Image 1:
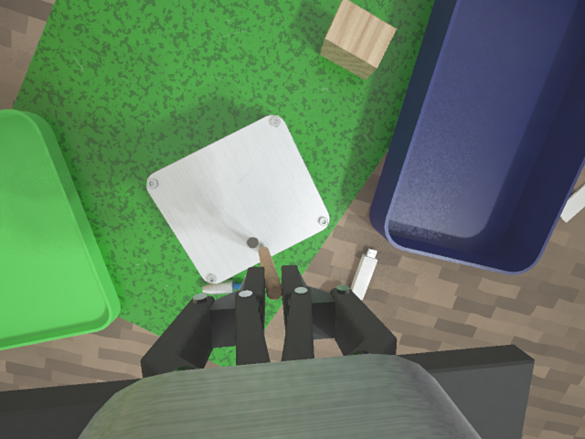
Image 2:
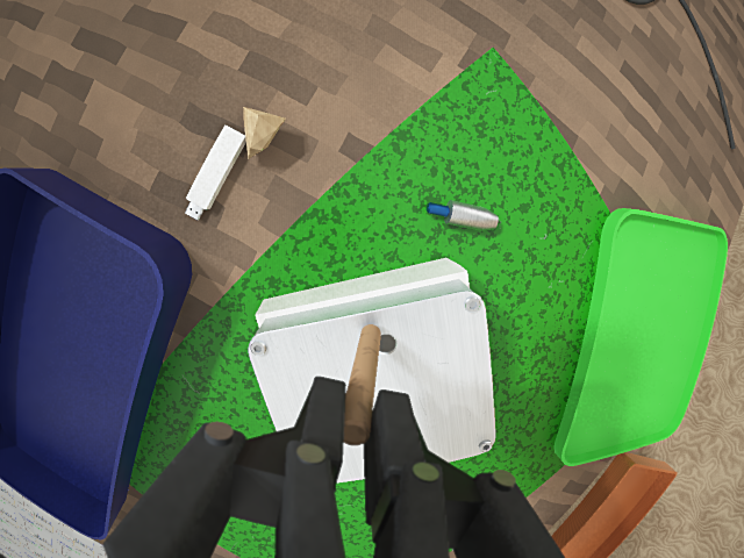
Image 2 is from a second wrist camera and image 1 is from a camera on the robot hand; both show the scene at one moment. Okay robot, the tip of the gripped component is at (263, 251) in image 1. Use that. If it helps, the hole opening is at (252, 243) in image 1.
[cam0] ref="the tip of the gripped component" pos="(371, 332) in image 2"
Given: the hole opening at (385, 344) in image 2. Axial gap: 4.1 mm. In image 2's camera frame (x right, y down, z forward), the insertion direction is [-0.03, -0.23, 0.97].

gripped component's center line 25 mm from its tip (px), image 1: (267, 264)
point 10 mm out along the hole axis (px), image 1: (251, 247)
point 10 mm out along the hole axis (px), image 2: (388, 355)
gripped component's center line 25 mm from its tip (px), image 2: (365, 363)
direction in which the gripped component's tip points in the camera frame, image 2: [0.07, -0.23, 0.97]
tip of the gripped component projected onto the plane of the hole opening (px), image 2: (370, 328)
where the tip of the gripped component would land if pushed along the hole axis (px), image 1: (263, 249)
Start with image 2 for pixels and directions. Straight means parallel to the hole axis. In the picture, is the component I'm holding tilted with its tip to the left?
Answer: No
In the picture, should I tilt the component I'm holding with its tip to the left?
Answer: Yes
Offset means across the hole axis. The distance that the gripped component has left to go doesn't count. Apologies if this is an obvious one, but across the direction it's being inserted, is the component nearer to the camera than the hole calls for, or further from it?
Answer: nearer
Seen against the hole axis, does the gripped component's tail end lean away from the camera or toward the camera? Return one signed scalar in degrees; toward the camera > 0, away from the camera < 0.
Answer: +1
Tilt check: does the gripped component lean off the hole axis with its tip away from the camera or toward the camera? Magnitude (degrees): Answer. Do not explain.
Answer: 1° away
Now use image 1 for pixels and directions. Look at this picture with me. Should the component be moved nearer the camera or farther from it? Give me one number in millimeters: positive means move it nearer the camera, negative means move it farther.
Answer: +3.6 mm
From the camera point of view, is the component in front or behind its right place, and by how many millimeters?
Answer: Behind, 3.6 mm
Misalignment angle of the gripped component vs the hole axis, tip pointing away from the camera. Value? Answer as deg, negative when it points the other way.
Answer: +2
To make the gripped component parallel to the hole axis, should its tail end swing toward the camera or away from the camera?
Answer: away
